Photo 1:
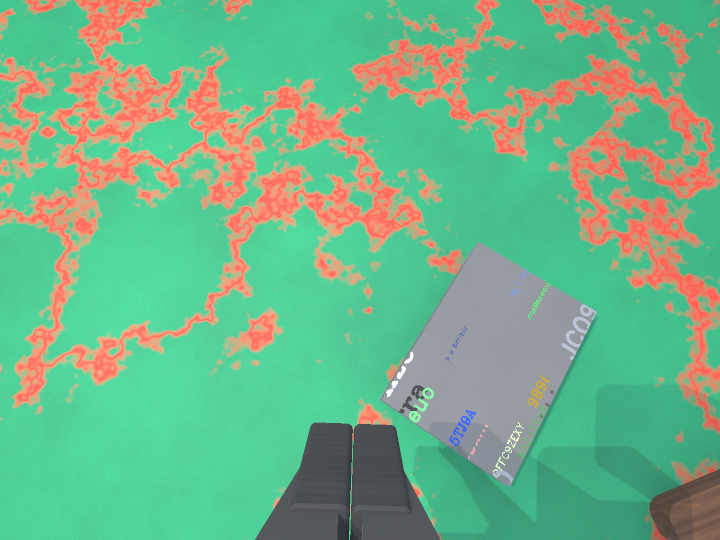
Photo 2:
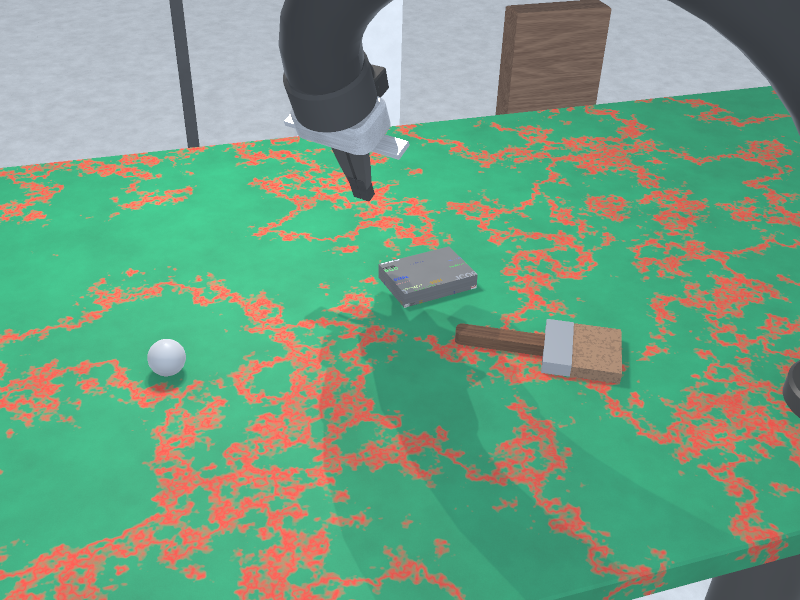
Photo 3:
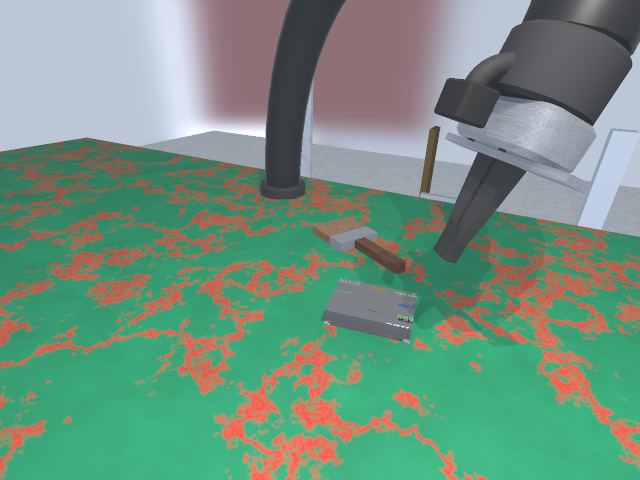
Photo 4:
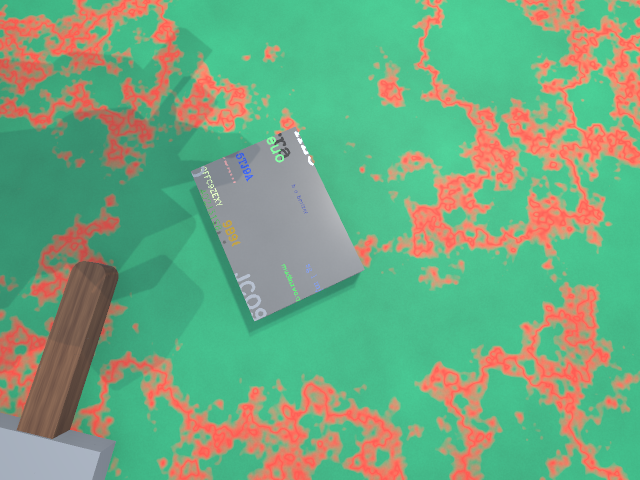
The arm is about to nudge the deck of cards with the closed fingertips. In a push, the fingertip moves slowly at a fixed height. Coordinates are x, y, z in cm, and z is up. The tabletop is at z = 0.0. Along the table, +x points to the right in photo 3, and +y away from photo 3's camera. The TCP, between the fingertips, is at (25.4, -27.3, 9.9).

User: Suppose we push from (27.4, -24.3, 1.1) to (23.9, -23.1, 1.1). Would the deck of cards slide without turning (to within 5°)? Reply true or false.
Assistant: true
